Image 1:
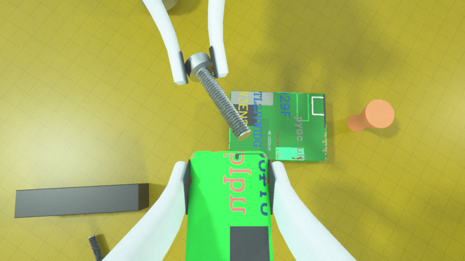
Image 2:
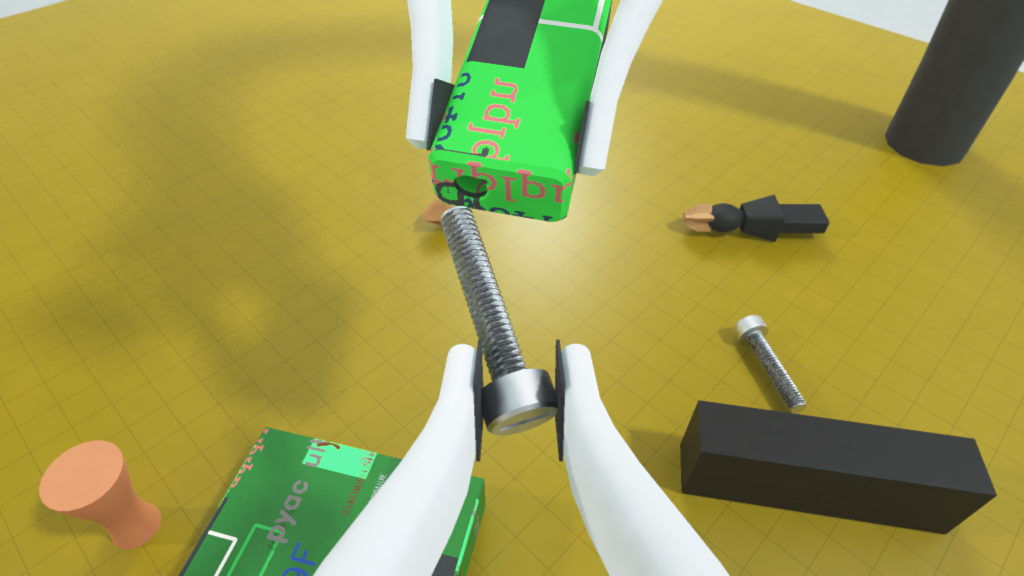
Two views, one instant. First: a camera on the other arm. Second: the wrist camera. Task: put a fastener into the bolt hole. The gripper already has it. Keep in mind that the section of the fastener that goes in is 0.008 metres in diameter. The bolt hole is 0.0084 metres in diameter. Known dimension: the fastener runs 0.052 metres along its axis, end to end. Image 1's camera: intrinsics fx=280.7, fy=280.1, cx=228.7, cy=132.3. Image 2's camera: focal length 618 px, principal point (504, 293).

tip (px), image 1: (244, 136)
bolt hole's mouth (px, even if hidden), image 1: (243, 157)
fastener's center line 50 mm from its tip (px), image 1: (197, 64)
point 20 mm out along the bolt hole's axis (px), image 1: (242, 119)
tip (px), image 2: (456, 215)
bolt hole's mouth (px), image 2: (470, 188)
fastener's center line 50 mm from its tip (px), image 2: (522, 414)
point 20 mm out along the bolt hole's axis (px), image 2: (448, 256)
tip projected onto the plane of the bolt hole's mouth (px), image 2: (466, 183)
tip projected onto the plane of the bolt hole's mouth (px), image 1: (245, 155)
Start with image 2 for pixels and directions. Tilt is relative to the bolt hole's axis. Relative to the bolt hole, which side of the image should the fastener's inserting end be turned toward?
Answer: Right
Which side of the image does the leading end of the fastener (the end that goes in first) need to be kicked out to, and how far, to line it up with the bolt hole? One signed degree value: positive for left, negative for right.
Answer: -29°
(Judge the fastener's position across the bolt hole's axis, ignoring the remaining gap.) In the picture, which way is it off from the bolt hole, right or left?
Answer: left
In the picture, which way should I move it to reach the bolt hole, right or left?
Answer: right
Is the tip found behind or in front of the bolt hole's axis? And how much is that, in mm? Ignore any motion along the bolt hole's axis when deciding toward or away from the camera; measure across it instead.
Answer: in front, 2 mm
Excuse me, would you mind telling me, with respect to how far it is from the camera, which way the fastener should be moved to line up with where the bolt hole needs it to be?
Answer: Farther from the camera
